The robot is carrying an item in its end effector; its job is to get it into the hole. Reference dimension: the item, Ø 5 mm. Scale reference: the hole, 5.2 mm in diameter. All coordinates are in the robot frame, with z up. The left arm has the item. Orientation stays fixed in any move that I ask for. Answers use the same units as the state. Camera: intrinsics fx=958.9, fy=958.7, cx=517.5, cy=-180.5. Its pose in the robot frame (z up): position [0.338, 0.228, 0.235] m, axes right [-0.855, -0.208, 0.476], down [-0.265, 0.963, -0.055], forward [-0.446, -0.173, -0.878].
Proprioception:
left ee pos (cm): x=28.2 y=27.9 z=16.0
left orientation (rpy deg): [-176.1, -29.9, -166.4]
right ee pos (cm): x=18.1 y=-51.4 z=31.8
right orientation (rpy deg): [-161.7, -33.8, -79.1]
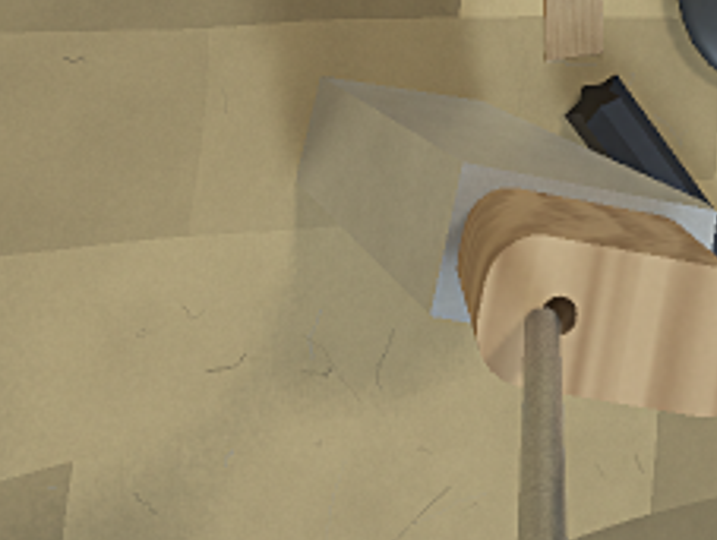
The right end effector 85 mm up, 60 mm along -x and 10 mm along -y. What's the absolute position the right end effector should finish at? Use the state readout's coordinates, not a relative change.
x=12.1 y=-52.4 z=40.3
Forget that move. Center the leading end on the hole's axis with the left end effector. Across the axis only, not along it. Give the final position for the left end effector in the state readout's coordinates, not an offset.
x=28.0 y=27.8 z=16.1
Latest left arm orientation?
[-176.1, -29.9, -166.4]
